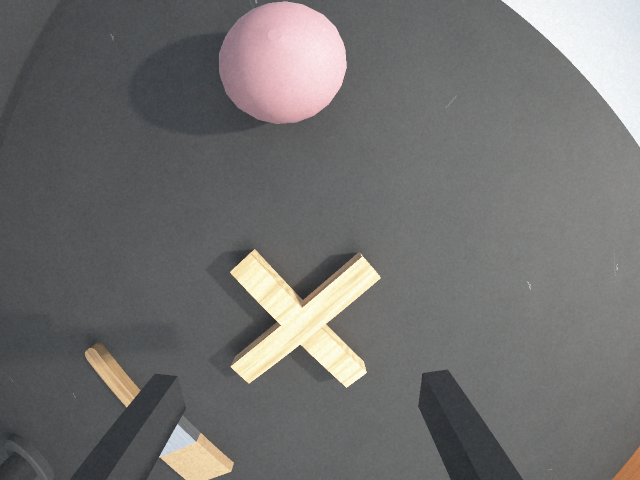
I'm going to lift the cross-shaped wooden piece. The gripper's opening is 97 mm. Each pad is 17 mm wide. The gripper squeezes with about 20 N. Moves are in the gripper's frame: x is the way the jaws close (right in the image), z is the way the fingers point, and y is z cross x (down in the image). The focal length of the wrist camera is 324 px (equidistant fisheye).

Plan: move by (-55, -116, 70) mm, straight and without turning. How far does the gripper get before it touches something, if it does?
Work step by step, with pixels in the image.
Path of the gripper's tip: (298, 395) to (200, 130)
Height above the table: 106 mm to 36 mm
After 139 mm, a finger hits the ball at (288, 117).
Answer: About 139 mm
